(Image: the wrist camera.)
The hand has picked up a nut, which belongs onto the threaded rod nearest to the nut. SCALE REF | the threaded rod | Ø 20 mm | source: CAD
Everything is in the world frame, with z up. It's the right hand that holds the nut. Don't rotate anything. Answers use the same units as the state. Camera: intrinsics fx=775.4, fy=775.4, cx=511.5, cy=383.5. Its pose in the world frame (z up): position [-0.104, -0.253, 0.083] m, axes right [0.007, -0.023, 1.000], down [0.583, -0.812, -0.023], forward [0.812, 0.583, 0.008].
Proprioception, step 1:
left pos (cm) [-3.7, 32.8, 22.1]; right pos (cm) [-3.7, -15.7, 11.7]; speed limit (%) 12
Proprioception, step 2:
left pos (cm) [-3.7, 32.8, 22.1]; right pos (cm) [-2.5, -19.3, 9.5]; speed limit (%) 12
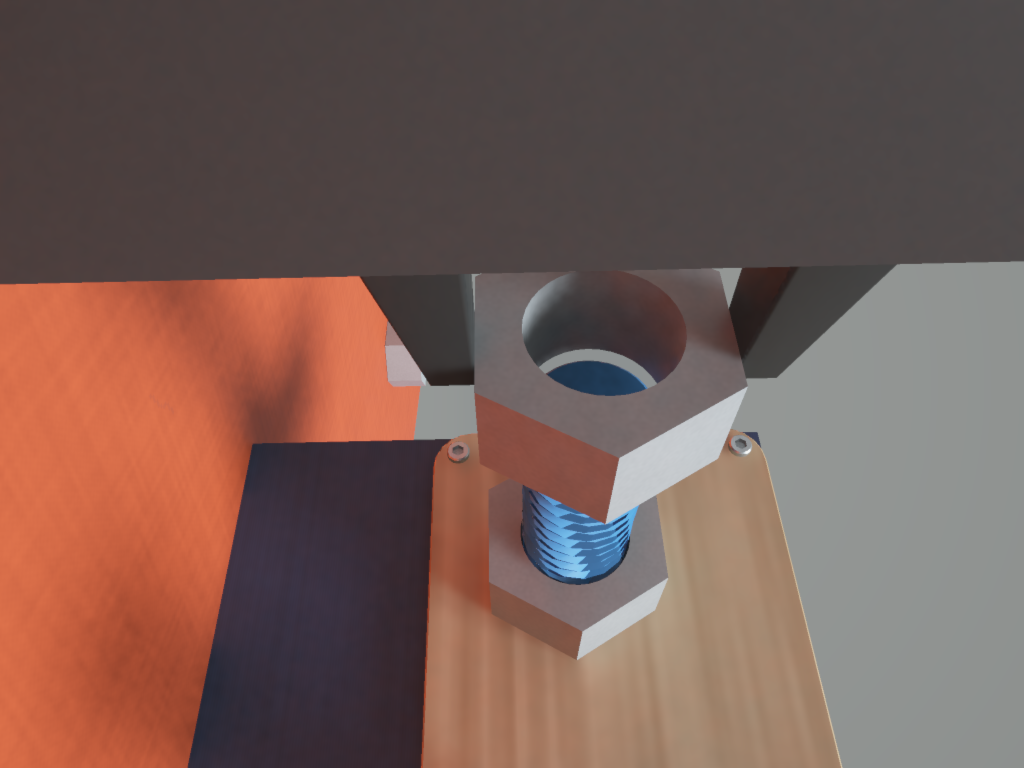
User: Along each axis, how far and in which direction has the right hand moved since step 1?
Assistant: [1.2, -3.6, -2.2]

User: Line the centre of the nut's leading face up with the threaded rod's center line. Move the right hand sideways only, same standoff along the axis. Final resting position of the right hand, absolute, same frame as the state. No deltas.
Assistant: [-2.5, -19.3, 9.5]

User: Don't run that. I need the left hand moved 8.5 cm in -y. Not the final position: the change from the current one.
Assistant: [0.0, -8.5, 0.0]
